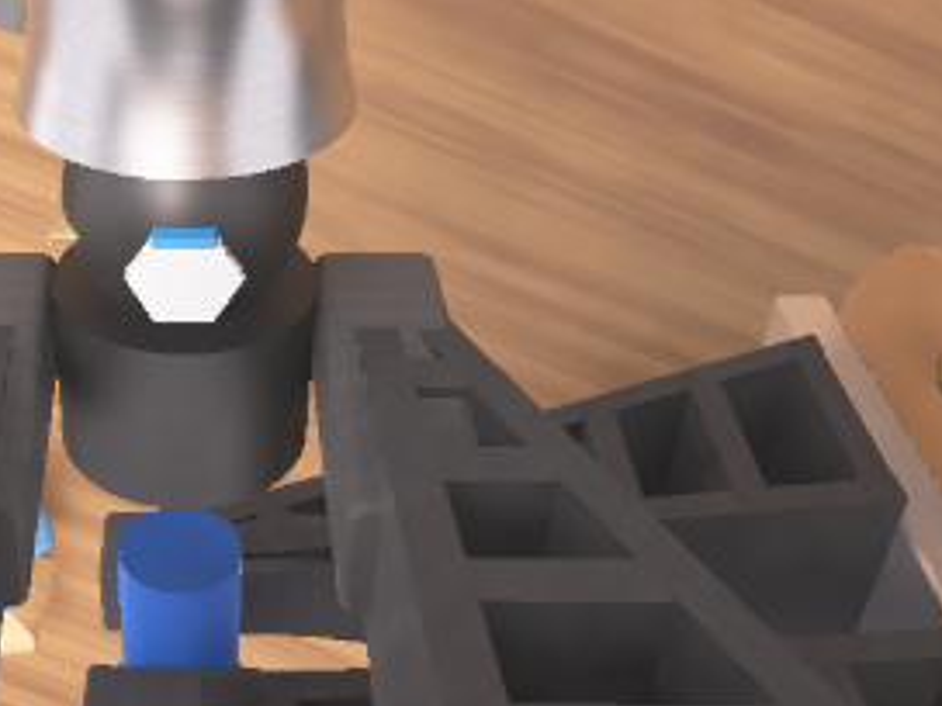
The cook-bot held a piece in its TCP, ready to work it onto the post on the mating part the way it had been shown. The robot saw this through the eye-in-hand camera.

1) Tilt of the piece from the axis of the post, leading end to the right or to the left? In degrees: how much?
0.0°
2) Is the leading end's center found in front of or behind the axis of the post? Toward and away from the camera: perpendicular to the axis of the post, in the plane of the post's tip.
in front
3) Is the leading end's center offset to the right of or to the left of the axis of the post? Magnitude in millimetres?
right, 0.3 mm
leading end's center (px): (183, 429)
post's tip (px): (180, 549)
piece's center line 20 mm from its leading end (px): (184, 221)
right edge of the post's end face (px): (242, 549)
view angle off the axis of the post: 46.0°
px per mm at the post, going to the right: 10.8
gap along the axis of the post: 17.2 mm
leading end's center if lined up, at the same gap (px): (180, 403)
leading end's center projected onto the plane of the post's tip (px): (183, 576)
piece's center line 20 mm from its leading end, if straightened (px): (184, 221)
